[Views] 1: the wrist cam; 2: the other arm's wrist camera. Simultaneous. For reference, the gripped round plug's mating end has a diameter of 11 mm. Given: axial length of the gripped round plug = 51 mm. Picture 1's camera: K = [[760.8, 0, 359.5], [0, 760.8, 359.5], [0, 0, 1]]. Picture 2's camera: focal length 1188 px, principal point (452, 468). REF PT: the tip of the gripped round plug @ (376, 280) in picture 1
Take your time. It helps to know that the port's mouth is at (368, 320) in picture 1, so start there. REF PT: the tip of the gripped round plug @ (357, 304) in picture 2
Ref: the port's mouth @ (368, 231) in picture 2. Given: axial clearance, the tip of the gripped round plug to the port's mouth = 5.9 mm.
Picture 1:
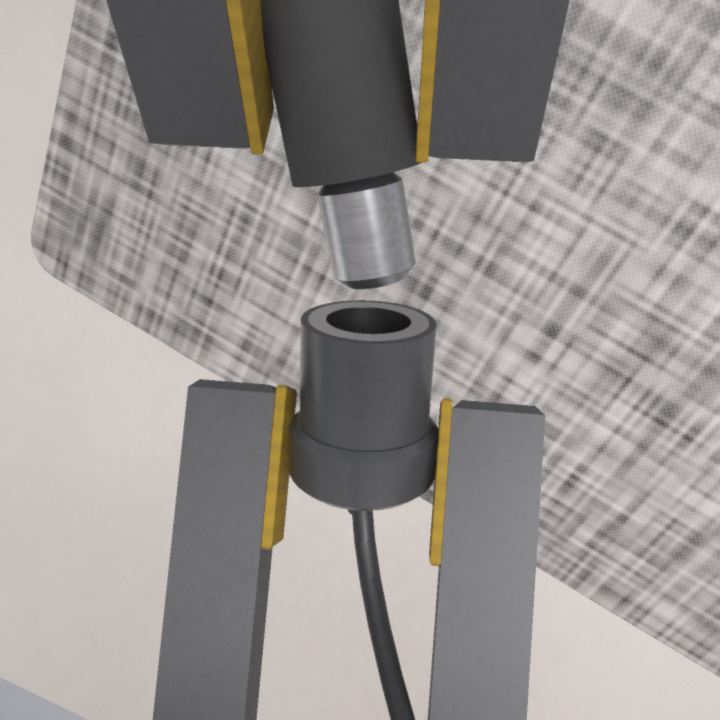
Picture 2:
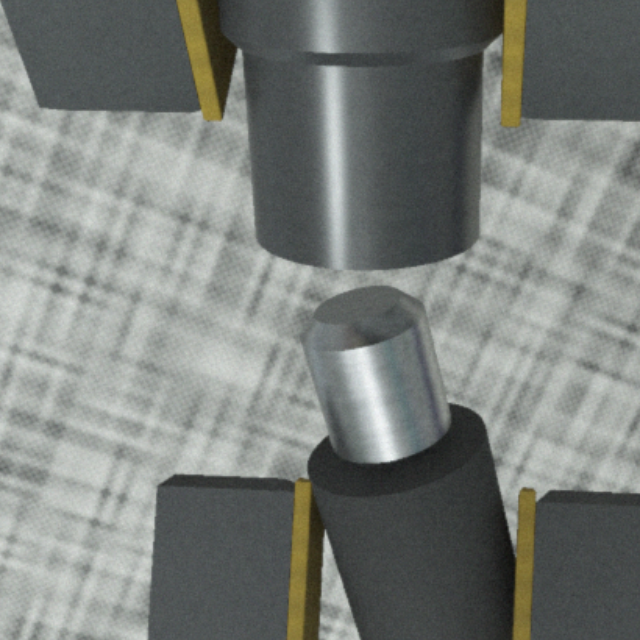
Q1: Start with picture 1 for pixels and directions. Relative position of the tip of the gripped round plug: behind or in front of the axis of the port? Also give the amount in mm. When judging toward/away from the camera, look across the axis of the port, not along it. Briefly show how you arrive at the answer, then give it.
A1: Picture 1: tip at (376, 280), port at (368, 320)
Picture 2: tip at (357, 304), port at (368, 231)
Let g be the gap along the axis, d the offset away from picture 1's camera, and s the offset to the right in picture 1
s ≈ 0.8 mm
In picture 1 it looks 5.2 mm out along the axis: 0.95 g + 0.32 d = 5.2
In picture 2 it looks 6.0 mm out along the axis: 0.95 g - 0.31 d - 0.06 s = 6.0
Solving: g = 5.9 mm, d = -1.3 mm
Answer: in front, 1.3 mm
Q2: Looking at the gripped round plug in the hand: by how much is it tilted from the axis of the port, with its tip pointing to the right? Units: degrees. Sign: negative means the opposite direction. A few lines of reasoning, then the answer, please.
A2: Tip at (376, 280)
30 mm back along its center line: (332, 36)
If it were straight, that would be at (388, 32)
The difference has a component of 55.3 px to the left
At about 8.5 px/mm, that's 55.3 / 8.5 = 6.5 mm
Its back end leans asin(6.5 / 30) = 13° that way, so its tip points to the right
Answer: +13
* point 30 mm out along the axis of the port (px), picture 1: (378, 85)
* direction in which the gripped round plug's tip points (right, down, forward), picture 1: [0.18, 0.93, 0.32]
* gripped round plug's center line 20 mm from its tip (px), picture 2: (411, 501)
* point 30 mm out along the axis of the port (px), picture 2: (375, 536)
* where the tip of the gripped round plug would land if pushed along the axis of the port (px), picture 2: (355, 236)
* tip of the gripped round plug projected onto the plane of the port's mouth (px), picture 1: (374, 323)
